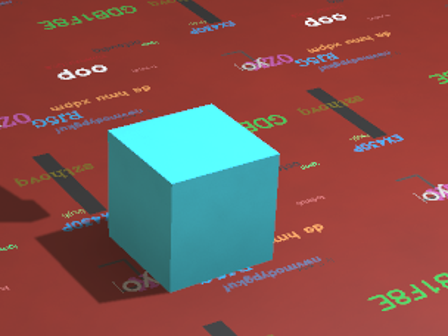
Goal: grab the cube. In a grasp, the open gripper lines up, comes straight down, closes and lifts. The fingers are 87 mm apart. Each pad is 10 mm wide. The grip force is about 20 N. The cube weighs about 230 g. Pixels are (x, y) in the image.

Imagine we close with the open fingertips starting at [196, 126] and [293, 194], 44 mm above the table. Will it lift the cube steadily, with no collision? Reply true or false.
true
